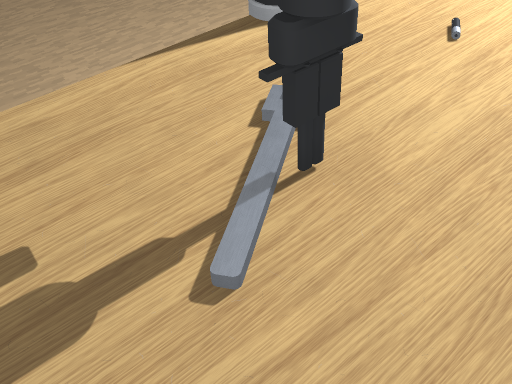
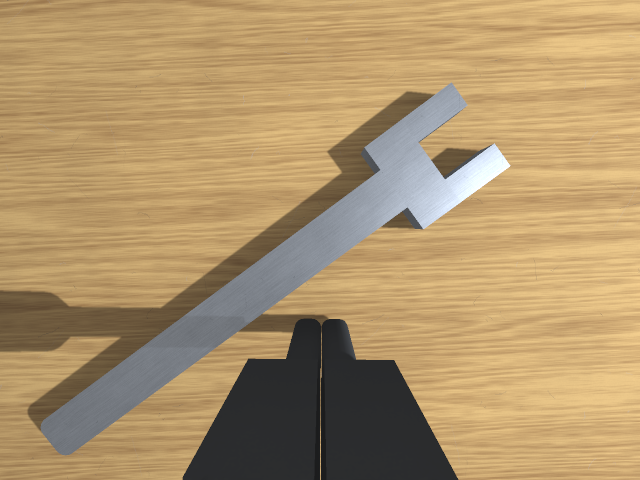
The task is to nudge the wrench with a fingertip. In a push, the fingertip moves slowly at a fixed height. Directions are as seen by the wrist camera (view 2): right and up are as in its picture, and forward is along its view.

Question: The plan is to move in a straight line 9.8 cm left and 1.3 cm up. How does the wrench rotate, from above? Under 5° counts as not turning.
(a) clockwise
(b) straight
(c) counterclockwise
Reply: a

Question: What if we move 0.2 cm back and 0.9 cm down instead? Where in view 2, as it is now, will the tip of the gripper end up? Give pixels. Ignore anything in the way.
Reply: (321, 345)
